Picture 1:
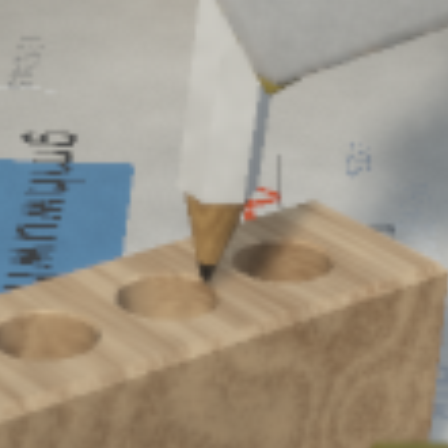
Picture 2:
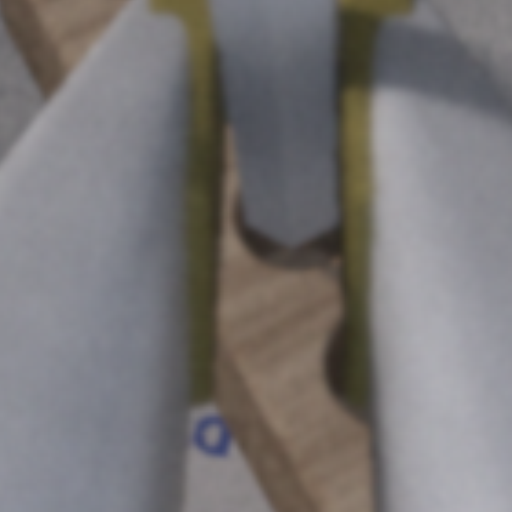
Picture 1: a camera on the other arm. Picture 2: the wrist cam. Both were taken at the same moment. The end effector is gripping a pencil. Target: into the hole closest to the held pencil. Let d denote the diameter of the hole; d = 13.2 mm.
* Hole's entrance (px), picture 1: (167,295)
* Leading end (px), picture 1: (205,282)
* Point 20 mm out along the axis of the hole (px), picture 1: (172,148)
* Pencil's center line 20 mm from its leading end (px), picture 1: (224,135)
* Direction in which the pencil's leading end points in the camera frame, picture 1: [-0.07, 0.82, 0.56]
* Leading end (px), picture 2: (297,246)
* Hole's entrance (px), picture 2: (297,210)
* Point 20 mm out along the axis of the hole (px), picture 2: (298,119)
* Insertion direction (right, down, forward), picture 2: [0.00, 0.51, 0.86]
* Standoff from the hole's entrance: 1.7 mm
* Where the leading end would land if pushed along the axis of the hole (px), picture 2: (297,253)
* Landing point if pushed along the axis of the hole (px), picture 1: (204,294)

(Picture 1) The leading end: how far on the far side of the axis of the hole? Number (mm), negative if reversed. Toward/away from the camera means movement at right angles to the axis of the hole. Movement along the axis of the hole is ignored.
0.7

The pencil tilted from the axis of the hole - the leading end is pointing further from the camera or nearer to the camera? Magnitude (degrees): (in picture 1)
Further, 1.2°

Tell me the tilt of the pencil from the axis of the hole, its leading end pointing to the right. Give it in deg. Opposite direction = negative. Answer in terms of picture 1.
-4.2

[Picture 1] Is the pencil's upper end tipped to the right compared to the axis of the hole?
Yes

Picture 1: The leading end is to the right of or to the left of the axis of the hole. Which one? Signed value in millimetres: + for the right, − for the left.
4.8
